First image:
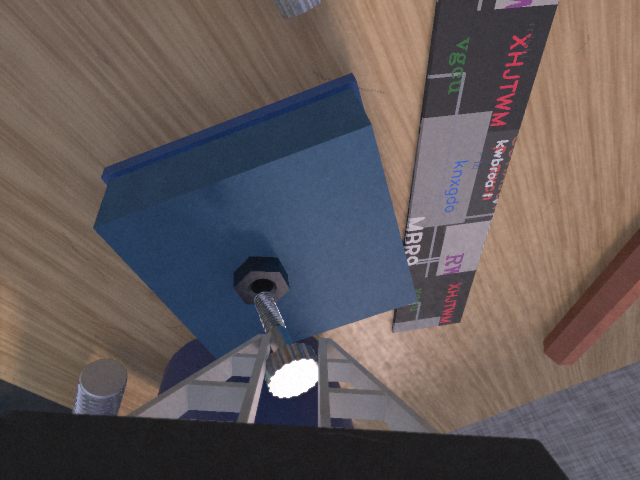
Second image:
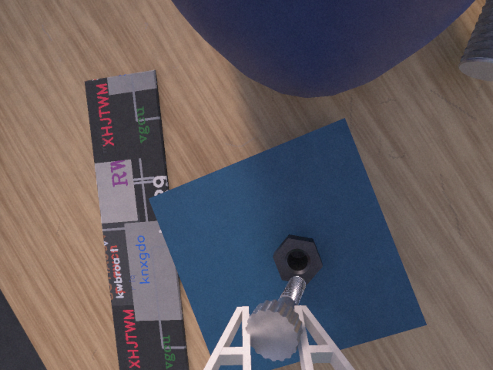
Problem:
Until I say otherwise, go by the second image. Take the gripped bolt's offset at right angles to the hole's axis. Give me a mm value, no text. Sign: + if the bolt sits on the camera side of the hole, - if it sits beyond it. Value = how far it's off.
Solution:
-5
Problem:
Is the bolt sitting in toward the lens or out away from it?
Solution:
out
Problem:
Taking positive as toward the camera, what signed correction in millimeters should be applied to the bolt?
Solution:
+5 mm
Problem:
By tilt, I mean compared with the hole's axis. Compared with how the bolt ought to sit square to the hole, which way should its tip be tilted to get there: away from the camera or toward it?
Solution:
Away from the camera
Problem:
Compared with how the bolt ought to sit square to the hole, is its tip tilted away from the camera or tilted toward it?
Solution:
Toward it
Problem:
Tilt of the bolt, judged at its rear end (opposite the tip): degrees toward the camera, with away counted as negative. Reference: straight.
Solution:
-7°
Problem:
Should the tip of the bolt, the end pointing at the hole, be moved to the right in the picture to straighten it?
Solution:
No
